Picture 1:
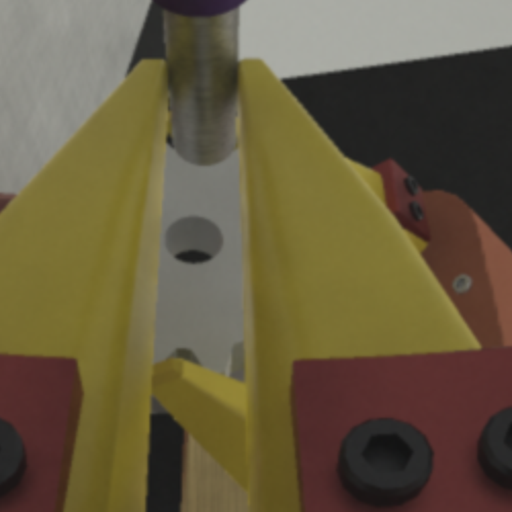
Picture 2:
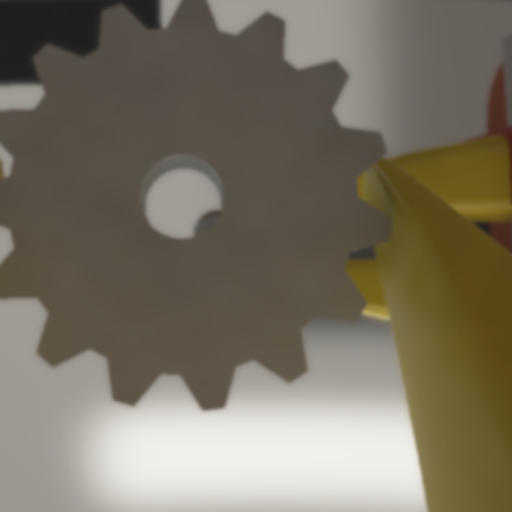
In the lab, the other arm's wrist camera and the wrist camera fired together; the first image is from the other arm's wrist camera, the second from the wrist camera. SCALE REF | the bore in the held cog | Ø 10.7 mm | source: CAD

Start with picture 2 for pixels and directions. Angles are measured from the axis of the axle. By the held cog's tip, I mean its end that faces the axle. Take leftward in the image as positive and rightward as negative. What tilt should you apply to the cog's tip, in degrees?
-7°
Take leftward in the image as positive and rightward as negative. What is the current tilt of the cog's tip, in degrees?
7°
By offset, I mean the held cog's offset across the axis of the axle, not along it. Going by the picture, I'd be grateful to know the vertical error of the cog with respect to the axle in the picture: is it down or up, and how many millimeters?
Up, 2.6 mm
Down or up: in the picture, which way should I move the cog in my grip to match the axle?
down
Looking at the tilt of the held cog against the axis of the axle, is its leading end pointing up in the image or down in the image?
down
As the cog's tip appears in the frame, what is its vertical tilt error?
Tip tilted down
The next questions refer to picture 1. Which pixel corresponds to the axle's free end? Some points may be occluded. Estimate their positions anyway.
(204, 143)
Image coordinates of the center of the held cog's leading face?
(193, 239)
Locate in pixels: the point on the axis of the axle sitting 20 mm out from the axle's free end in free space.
(206, 212)
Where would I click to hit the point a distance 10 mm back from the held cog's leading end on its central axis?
(193, 269)
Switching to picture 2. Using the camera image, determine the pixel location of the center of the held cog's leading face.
(183, 206)
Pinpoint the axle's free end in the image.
(217, 234)
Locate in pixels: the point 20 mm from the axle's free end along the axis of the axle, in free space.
(205, 228)
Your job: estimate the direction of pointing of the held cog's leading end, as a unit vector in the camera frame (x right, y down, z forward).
[0.01, 0.19, 0.98]
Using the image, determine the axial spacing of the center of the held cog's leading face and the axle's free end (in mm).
32.8 mm
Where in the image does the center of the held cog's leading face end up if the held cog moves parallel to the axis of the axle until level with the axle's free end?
(208, 220)
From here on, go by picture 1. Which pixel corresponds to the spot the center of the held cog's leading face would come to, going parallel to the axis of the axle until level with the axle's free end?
(187, 134)
